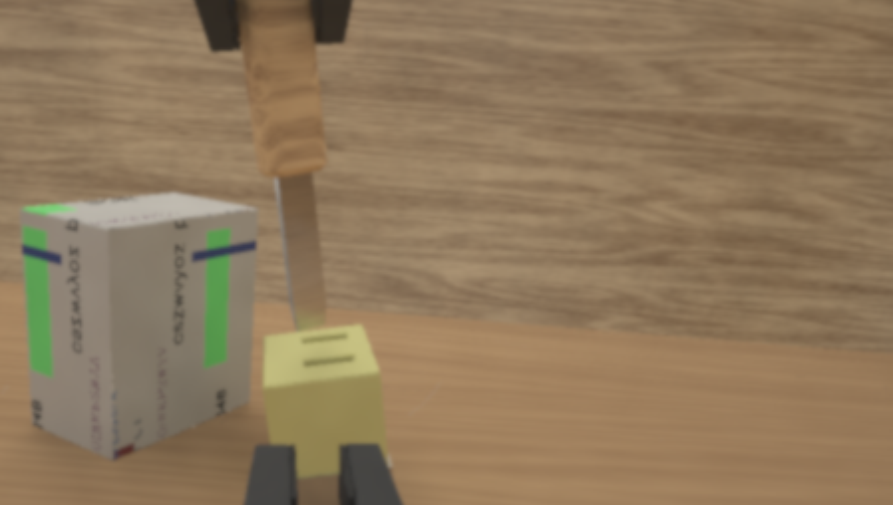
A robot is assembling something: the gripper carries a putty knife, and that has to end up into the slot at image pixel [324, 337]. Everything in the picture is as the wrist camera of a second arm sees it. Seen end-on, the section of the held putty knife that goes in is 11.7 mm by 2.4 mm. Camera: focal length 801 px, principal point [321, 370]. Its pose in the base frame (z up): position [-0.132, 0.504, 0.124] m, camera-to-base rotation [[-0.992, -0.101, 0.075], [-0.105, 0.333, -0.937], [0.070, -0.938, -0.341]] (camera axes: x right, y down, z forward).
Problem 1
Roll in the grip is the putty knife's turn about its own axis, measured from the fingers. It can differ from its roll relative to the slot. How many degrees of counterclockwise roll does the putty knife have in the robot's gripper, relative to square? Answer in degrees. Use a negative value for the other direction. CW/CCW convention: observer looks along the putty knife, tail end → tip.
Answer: 24
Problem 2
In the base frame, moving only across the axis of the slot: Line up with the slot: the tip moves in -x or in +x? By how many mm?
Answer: 2.7 mm -x
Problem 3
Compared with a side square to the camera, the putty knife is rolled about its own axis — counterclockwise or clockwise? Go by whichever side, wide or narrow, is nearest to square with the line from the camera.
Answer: counterclockwise
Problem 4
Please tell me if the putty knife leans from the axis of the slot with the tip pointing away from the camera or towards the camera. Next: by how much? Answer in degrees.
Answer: 0°
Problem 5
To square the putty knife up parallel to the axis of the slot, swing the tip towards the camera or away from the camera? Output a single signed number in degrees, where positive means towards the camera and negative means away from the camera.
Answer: 0
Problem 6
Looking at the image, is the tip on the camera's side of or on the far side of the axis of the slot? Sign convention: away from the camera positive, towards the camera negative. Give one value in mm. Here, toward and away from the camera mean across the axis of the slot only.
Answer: -8.9
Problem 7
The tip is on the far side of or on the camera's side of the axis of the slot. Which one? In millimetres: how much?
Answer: 8.9 mm to the camera's side
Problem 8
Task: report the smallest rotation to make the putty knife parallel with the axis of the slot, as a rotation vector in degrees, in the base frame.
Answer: [0, 0, 0]
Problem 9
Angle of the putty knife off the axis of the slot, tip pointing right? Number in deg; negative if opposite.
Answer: 0
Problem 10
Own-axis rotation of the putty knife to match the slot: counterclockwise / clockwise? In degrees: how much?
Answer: 24° clockwise
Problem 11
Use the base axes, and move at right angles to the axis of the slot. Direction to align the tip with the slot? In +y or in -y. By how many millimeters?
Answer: 9.4 mm -y
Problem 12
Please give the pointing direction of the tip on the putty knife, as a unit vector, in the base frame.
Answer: [-0.17, -0.03, -0.98]
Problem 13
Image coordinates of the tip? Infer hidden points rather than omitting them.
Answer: [311, 328]
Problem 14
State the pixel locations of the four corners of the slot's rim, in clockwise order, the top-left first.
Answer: [302, 337], [346, 332], [347, 337], [302, 343]
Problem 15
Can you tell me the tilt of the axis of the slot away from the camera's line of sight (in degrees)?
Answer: 72
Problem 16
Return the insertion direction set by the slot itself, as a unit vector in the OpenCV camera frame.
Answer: [0.11, 0.93, 0.35]
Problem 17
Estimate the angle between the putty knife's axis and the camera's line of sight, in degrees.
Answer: 73
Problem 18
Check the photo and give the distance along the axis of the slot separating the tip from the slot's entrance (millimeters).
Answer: 6.7
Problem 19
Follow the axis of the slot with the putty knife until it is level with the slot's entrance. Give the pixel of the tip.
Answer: [313, 347]
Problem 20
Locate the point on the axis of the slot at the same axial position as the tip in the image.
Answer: [322, 318]
